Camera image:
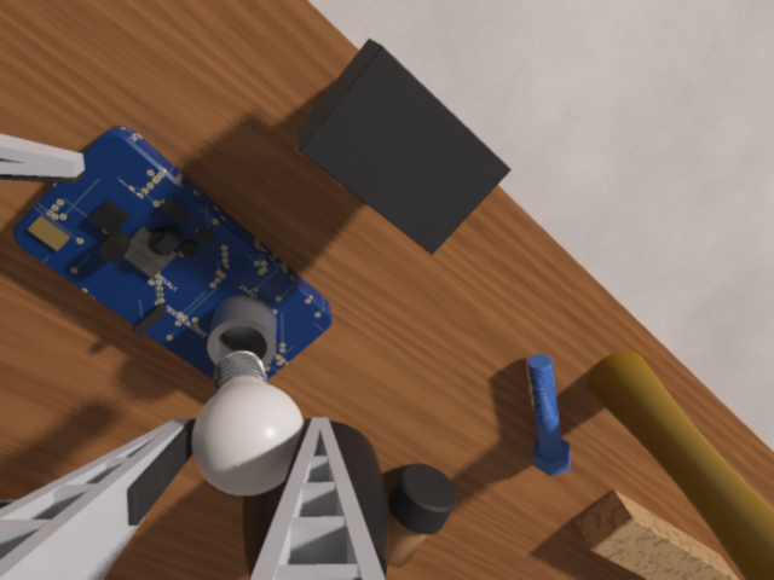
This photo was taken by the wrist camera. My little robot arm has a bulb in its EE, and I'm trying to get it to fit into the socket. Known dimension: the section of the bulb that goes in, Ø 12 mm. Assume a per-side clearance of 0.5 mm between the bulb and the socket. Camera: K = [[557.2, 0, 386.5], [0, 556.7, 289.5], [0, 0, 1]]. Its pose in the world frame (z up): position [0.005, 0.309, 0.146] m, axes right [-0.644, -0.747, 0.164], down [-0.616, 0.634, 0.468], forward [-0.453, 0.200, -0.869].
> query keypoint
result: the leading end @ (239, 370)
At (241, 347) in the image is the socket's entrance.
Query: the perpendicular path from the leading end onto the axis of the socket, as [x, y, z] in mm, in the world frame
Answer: [0.0, -0.1, 0.0]

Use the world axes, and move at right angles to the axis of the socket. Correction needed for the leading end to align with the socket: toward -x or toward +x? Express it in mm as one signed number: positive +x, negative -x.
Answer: 0

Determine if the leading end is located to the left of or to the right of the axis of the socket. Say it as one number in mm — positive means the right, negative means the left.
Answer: 0

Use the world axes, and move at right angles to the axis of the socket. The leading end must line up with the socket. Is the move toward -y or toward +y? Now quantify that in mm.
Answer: 0 mm

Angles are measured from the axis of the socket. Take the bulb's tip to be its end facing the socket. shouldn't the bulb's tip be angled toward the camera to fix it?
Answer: yes

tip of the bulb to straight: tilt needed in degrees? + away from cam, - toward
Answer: -5°

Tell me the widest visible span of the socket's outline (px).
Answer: 51

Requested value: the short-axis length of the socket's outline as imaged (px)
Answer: 41

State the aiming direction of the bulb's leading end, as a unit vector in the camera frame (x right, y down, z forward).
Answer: [-0.31, -0.41, 0.86]

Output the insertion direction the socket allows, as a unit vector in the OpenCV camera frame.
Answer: [-0.16, -0.47, 0.87]

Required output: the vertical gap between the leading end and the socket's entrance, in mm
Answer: 10
